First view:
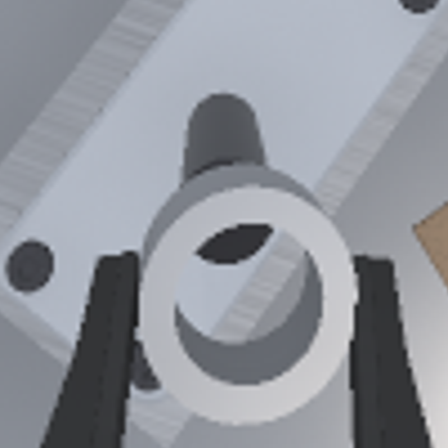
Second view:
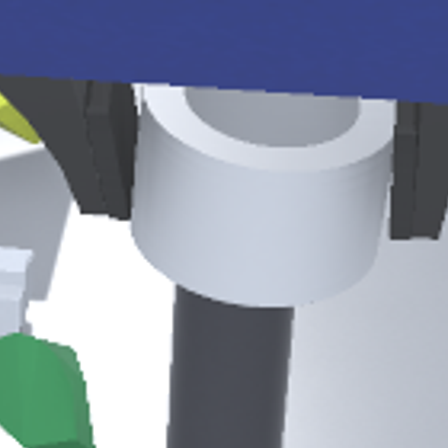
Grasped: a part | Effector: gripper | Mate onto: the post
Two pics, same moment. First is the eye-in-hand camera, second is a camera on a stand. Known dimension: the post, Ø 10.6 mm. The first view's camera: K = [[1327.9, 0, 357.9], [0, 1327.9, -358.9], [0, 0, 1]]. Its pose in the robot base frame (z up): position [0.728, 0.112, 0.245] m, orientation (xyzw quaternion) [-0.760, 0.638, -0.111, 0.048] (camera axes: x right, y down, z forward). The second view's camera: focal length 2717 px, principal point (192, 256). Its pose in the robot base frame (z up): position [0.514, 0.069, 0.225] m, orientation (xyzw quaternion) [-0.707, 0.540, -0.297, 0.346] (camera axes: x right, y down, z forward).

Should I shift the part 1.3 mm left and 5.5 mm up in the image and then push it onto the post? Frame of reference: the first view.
No. Swing the part's tail end 3° left, pivoting on its leading end. Then make that move, and guide it straight on.
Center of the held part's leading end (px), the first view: (238, 268)
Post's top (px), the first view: (227, 211)
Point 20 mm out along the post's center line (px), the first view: (229, 255)
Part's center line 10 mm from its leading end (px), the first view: (246, 293)
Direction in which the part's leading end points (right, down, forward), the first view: [-0.16, 0.21, 0.96]
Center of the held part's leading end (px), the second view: (253, 233)
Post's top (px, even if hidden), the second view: (240, 205)
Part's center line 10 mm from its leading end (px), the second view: (267, 133)
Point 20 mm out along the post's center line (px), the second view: (255, 2)
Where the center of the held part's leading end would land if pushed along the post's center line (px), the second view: (252, 244)
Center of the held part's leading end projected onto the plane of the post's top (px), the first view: (238, 266)
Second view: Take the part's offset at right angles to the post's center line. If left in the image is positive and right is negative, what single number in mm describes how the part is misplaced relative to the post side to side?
-1.2 mm
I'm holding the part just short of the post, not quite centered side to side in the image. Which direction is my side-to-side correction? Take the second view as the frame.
Leftward.
